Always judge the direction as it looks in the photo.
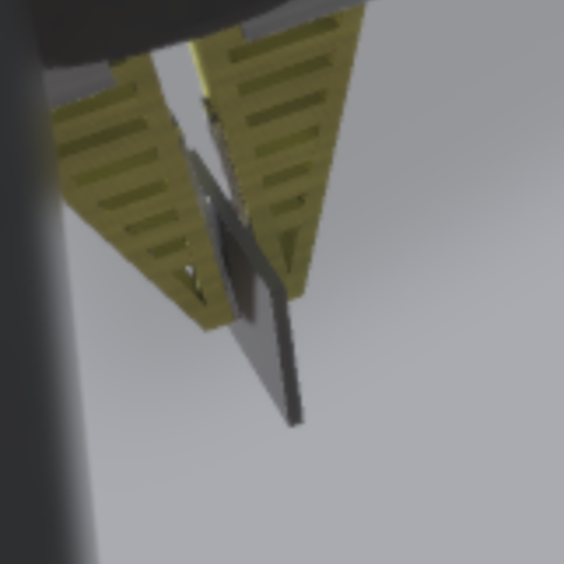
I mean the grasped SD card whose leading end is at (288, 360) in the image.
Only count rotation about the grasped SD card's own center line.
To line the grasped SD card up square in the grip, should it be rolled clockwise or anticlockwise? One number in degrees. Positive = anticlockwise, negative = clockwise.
6

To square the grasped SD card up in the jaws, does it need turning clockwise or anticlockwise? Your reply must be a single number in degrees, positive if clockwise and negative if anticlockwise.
-6
